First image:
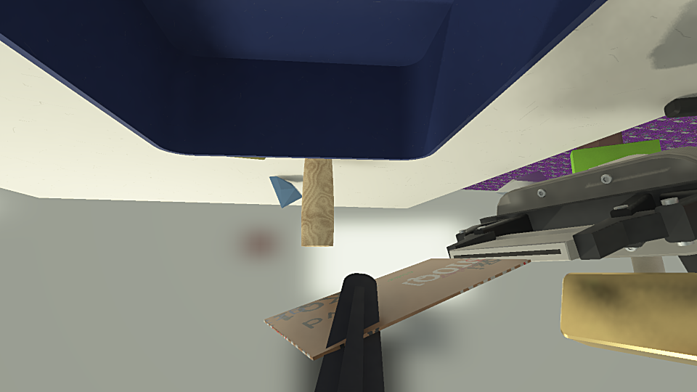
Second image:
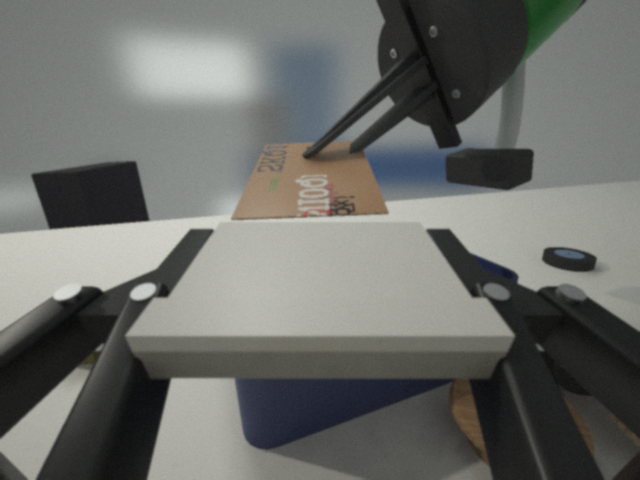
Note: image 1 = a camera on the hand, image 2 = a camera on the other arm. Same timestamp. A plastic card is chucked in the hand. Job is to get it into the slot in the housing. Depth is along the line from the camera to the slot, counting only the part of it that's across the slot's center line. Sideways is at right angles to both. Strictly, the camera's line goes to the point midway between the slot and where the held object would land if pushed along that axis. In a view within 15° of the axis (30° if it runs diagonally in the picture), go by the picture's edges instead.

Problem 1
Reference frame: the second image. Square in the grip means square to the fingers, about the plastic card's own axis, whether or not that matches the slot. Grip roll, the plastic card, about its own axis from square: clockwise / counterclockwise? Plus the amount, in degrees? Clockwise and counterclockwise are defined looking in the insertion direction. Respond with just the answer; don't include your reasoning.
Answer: counterclockwise, 30°

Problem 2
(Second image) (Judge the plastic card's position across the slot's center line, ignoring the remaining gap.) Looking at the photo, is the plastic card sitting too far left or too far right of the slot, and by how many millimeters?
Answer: Too far left, 3.6 mm

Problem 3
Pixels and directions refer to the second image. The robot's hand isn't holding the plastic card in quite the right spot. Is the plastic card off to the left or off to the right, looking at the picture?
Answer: It's off to the left.

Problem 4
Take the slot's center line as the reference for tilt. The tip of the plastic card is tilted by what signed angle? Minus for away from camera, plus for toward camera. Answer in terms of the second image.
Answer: -5°

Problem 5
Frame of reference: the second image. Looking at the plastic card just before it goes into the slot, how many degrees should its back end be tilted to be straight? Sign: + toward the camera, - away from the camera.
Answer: -5°

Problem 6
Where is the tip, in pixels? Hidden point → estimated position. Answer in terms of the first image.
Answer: [473, 259]

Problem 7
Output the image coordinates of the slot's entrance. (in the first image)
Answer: [498, 254]

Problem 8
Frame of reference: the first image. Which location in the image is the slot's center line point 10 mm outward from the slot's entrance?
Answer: [482, 258]

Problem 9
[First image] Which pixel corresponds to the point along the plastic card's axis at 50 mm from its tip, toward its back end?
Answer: [377, 297]

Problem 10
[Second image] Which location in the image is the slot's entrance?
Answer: [319, 231]

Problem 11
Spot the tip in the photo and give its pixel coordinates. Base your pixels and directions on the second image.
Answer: [309, 216]

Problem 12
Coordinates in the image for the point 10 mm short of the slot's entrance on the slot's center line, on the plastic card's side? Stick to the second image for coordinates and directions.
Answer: [319, 218]

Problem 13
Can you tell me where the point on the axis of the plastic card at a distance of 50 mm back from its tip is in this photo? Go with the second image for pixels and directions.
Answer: [311, 165]

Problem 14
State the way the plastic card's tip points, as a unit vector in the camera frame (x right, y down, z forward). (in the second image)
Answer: [0.01, 0.56, -0.83]

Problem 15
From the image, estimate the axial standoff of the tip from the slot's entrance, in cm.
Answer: 1.14 cm

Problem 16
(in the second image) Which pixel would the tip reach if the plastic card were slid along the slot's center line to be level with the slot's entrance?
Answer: [308, 232]

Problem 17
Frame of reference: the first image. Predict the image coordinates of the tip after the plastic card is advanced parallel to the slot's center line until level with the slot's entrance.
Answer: [491, 255]
